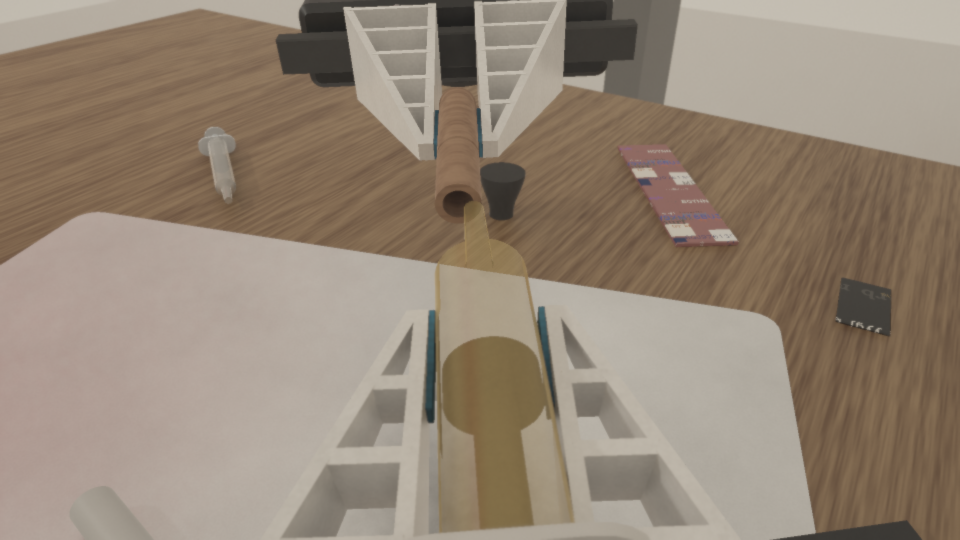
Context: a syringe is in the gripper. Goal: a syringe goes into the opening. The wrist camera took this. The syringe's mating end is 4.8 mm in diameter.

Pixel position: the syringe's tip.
(473, 209)

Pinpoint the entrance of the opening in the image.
(458, 204)

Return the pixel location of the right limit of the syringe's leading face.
(483, 208)

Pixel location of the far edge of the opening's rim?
(458, 217)

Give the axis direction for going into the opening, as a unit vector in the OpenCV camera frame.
[-0.03, -0.62, 0.79]

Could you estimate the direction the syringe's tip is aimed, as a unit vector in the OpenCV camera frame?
[-0.06, -0.62, 0.79]

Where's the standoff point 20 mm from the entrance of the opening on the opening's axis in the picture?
(458, 268)

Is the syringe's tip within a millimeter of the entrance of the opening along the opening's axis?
Yes

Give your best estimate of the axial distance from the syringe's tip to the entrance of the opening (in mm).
0 mm

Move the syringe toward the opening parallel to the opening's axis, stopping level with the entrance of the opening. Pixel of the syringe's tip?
(473, 208)

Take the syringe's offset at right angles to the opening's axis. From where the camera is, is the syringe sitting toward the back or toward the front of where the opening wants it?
back

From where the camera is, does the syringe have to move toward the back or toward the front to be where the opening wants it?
front

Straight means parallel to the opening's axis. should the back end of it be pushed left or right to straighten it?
left

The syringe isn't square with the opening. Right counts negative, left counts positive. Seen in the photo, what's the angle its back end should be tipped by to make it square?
2°

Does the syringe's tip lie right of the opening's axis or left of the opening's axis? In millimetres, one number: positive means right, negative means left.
3

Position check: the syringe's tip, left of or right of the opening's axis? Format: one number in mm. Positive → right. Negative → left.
3
